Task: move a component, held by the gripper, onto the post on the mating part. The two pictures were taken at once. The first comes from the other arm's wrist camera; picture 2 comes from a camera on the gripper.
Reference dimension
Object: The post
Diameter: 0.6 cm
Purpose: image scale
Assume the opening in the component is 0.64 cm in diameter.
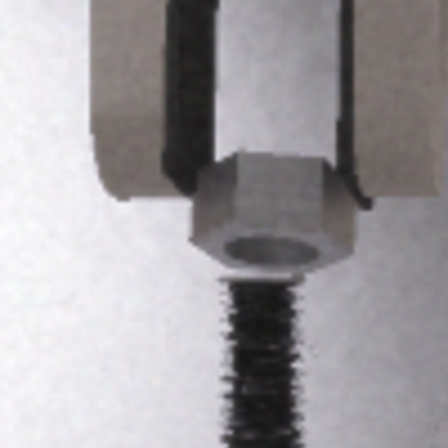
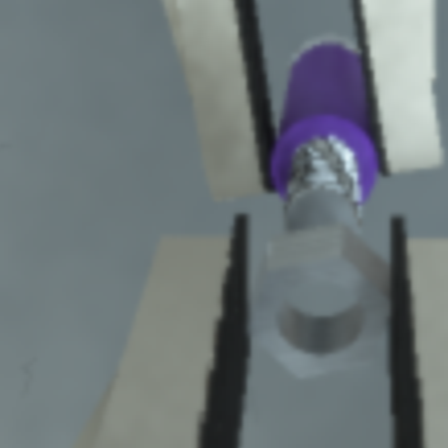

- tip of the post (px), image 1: [261, 276]
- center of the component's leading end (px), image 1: [271, 251]
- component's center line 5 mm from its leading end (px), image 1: [276, 181]
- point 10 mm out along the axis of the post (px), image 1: [260, 120]
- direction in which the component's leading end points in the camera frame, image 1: [-0.05, 0.97, -0.24]
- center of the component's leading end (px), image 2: [321, 280]
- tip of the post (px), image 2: [321, 223]
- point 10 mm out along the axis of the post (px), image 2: [319, 255]
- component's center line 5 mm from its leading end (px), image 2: [320, 317]
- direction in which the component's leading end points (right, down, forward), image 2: [-0.02, -0.44, 0.90]
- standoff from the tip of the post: 2 mm
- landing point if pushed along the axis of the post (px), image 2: [321, 275]
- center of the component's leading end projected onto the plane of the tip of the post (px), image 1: [271, 276]
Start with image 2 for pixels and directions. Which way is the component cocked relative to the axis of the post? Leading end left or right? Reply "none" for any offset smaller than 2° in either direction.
none
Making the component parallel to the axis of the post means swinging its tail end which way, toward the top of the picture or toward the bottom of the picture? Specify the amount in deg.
17° up
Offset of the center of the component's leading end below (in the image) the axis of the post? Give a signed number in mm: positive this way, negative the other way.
4
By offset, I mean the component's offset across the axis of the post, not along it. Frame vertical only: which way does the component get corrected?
Toward the top
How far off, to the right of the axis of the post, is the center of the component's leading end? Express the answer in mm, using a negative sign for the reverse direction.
0
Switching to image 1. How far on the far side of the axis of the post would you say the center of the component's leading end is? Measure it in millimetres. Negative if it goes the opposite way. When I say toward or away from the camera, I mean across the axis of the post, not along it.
4
